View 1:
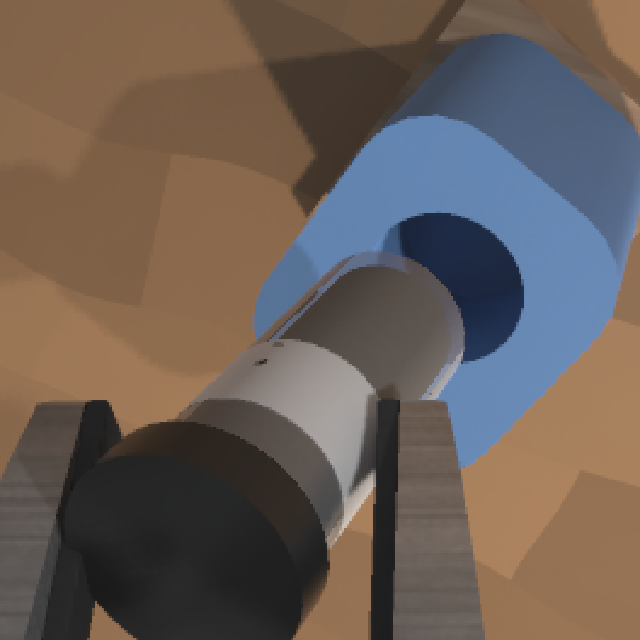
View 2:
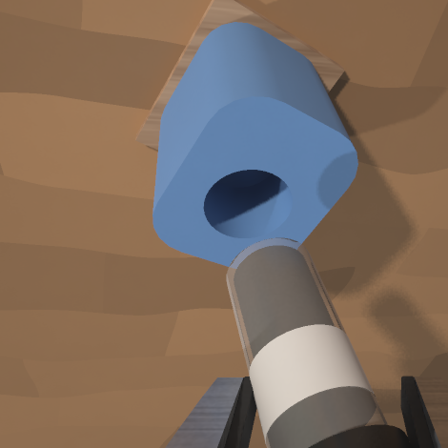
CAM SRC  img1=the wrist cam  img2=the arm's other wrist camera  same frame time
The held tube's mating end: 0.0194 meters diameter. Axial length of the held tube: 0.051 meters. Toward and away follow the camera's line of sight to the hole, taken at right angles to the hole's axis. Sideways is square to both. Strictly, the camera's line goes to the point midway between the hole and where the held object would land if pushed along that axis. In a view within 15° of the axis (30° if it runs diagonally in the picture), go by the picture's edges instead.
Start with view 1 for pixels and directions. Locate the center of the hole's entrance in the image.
(443, 290)
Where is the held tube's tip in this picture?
(391, 323)
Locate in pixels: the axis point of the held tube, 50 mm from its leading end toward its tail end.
(185, 562)
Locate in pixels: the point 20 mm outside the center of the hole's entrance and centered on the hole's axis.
(407, 355)
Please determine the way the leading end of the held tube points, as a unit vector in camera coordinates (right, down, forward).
[0.31, -0.51, 0.80]
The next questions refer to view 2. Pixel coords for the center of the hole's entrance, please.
(249, 205)
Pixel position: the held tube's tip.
(268, 268)
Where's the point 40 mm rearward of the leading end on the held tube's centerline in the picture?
(328, 438)
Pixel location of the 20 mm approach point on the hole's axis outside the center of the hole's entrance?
(258, 263)
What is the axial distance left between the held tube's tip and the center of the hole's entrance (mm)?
18.6 mm
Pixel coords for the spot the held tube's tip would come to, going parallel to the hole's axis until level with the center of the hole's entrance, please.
(259, 215)
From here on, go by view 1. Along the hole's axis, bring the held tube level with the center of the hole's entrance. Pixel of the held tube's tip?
(427, 265)
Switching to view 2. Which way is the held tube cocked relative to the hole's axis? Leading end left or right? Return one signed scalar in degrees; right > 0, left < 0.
-7
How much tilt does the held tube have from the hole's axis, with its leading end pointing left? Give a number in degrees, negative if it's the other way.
7
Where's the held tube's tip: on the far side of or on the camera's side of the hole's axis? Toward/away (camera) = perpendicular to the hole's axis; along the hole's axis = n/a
far side
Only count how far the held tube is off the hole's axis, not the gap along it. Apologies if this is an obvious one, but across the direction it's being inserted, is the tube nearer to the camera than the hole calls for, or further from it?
further
